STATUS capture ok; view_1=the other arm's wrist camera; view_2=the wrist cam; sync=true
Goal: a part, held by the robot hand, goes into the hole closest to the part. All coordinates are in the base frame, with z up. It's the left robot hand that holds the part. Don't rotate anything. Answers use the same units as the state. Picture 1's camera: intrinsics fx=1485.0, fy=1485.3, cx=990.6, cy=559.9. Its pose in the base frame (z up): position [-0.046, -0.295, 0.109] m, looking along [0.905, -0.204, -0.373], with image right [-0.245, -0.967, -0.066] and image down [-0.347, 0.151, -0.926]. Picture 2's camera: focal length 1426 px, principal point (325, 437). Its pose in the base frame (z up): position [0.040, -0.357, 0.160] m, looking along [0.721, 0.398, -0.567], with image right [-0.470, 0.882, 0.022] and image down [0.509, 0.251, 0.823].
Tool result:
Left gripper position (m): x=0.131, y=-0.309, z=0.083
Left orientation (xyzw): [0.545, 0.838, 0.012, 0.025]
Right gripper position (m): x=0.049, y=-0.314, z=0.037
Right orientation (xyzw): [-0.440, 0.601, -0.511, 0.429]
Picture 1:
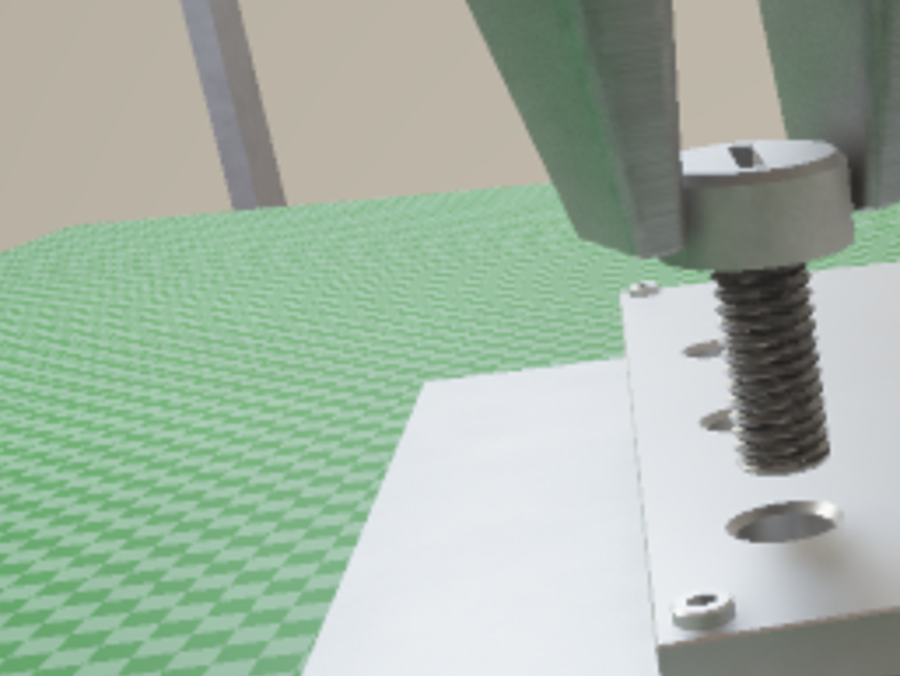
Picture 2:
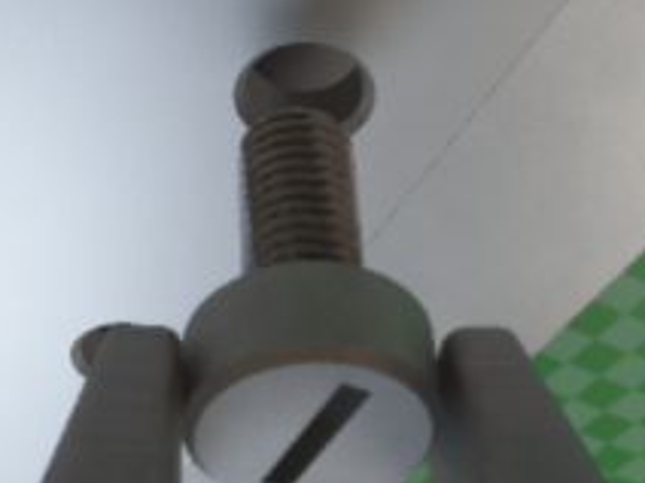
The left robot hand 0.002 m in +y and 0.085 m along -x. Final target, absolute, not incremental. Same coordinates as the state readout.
x=0.046, y=-0.307, z=0.083
